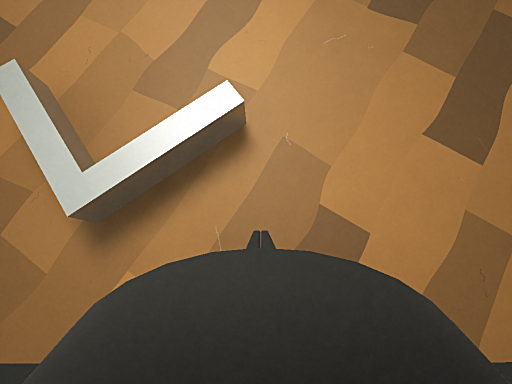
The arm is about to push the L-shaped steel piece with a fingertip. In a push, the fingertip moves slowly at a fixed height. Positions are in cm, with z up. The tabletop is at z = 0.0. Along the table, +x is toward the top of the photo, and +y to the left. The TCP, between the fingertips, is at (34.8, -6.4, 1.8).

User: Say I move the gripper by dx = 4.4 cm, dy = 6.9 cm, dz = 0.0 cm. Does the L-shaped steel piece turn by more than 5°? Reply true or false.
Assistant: false

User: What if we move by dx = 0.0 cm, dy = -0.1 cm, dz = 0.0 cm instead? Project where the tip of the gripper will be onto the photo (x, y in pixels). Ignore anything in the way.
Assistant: (263, 241)

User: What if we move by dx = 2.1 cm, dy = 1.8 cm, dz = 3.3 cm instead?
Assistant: (209, 174)

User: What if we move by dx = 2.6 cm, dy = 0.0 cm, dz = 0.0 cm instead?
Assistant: (260, 186)
